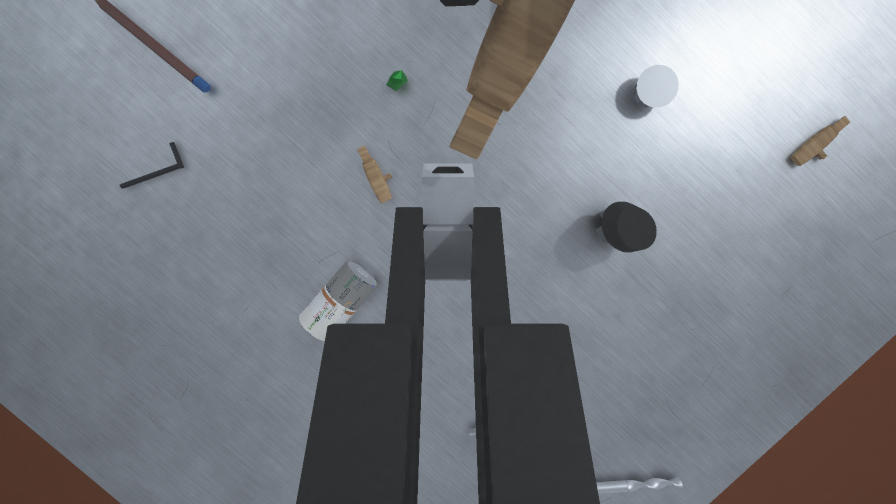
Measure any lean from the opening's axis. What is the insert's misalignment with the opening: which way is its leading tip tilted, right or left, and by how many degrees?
Left, 25 degrees
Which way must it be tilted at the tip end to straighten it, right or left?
right
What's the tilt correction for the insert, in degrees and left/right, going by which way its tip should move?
25° right
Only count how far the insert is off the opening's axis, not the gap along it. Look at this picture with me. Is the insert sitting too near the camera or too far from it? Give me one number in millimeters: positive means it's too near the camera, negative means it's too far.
+10 mm
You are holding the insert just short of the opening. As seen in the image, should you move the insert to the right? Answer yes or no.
No
